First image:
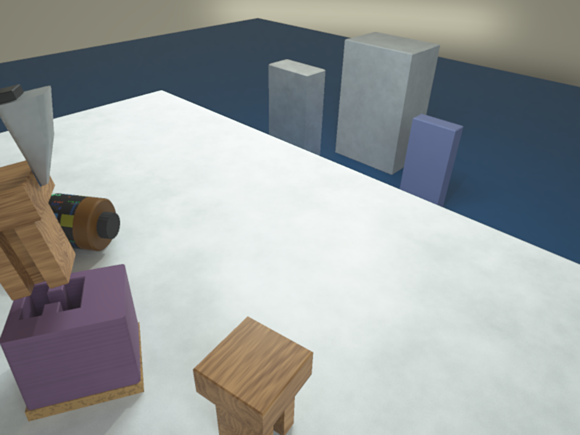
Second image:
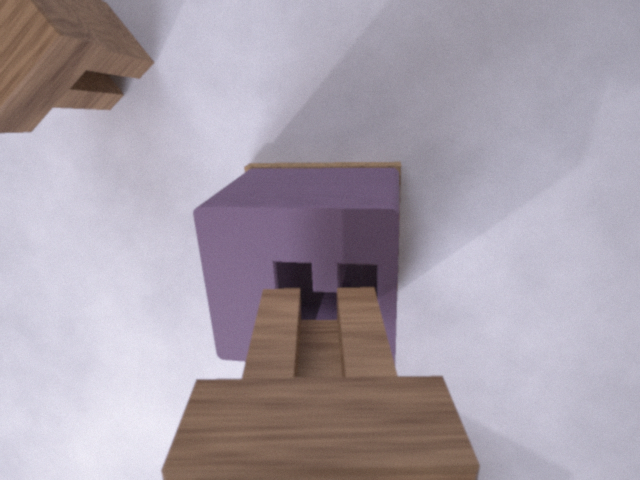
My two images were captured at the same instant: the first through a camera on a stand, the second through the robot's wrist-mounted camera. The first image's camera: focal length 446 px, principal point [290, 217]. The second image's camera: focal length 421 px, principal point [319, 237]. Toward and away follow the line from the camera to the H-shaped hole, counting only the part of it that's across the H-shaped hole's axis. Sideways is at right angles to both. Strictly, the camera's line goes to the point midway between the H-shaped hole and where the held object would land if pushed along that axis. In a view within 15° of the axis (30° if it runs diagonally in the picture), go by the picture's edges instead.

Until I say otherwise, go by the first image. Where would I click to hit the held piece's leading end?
[46, 277]

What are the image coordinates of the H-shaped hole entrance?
[53, 296]

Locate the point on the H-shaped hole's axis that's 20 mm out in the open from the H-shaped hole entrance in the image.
[46, 276]

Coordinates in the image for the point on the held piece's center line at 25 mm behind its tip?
[30, 251]

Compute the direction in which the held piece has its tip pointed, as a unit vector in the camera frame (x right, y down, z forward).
[0.18, 0.84, 0.51]

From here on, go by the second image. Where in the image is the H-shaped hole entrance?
[327, 308]

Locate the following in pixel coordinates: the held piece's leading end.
[319, 333]

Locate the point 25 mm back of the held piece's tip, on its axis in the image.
[319, 376]

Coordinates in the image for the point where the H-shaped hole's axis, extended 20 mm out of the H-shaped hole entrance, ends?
[319, 336]

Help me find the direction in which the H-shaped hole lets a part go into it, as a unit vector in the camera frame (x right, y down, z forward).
[0.17, -0.38, 0.91]

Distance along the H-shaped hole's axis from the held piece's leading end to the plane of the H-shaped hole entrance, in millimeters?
20.1 mm

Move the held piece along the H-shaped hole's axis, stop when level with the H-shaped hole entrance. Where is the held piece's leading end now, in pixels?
[327, 306]

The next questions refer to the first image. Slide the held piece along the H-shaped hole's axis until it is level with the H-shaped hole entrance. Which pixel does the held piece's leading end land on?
[53, 297]

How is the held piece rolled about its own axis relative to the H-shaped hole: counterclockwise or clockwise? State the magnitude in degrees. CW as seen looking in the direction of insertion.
2° clockwise

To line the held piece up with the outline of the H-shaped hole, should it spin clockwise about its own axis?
no

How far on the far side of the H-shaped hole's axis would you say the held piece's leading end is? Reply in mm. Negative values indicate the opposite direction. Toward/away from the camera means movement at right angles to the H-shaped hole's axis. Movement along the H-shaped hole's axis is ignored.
-1.2

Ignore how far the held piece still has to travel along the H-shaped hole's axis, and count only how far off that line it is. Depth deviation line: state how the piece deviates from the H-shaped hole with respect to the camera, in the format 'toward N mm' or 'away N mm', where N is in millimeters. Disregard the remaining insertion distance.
toward 1.2 mm
